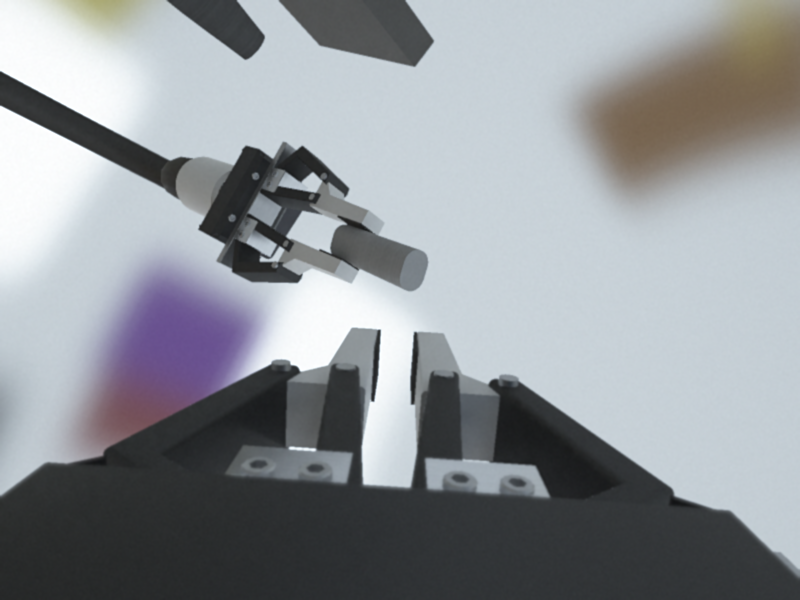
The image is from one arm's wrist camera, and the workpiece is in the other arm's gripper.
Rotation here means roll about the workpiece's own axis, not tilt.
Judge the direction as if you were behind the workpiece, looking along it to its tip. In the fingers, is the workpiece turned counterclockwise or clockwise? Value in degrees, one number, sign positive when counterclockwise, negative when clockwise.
-16
